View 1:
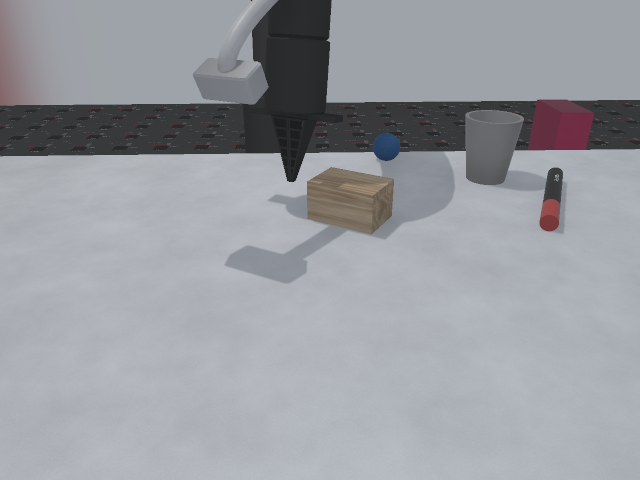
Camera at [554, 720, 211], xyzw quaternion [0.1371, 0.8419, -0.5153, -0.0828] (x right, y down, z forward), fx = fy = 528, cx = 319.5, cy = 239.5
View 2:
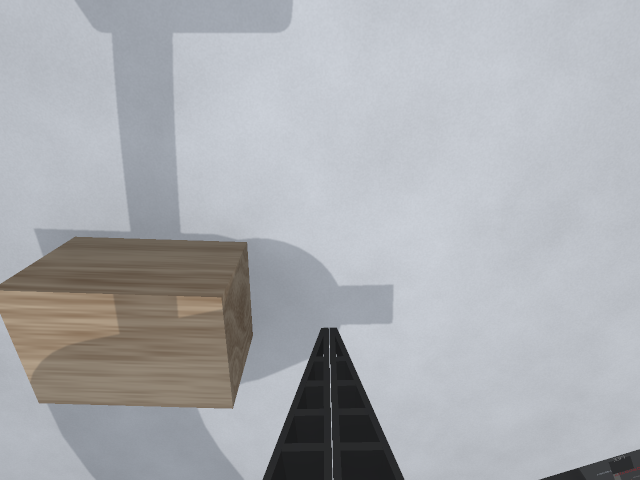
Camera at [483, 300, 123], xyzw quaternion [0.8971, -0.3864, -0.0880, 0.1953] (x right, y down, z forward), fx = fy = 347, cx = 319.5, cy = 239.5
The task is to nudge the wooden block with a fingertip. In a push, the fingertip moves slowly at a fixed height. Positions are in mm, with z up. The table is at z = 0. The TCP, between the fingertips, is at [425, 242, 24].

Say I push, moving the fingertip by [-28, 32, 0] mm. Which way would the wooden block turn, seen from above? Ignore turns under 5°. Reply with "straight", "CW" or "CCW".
straight

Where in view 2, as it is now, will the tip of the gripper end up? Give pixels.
[211, 329]

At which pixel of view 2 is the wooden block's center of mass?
[149, 317]

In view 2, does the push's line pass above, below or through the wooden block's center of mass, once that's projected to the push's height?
Through it

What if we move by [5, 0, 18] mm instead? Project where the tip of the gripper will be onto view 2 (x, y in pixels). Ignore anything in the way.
[341, 364]
